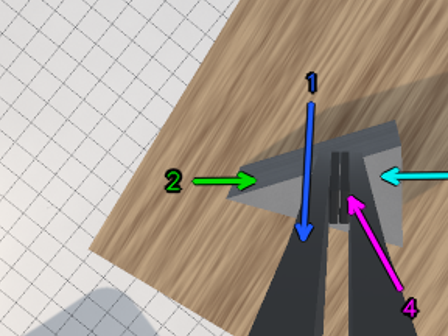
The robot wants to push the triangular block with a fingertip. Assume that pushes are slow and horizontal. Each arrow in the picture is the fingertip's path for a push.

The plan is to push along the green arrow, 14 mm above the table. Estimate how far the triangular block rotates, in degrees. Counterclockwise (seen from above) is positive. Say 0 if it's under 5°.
0
